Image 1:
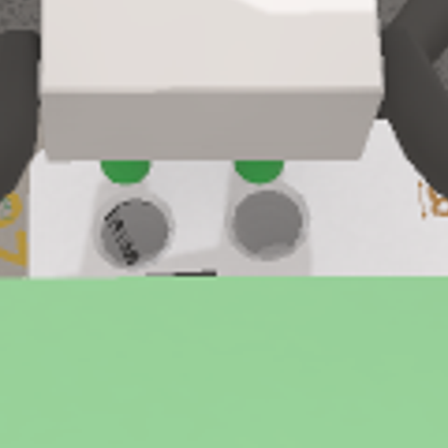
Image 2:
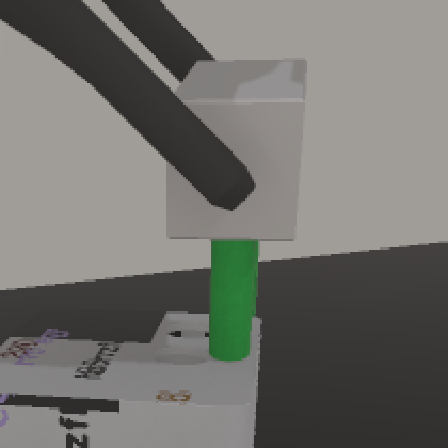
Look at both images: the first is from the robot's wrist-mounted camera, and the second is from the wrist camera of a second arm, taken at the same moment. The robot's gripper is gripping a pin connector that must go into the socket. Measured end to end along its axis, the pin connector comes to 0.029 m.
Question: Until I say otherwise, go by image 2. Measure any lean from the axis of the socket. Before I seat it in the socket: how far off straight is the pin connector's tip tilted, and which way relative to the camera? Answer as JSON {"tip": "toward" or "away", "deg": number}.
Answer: {"tip": "away", "deg": 9}
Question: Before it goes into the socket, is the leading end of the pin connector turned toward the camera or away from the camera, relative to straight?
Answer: away
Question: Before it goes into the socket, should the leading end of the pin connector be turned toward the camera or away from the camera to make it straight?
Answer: toward
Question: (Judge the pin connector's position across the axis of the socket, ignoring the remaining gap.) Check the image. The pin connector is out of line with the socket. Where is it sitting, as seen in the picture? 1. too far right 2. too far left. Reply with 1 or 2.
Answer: 1
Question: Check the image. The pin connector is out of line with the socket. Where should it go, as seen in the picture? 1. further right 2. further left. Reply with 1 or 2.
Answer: 2
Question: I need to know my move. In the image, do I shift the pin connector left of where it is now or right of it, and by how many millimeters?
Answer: Left of it, 6 mm
